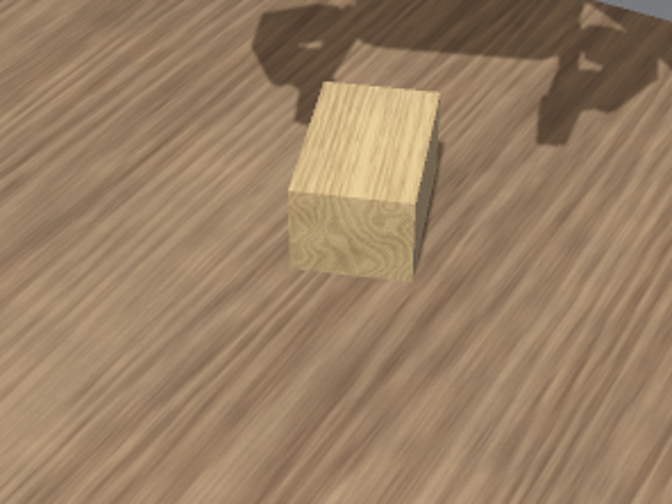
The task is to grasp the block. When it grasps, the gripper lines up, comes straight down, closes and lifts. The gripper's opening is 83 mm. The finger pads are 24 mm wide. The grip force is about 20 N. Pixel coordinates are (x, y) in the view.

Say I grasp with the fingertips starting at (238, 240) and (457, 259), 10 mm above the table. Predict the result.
It's held firmly, and lifts cleanly.
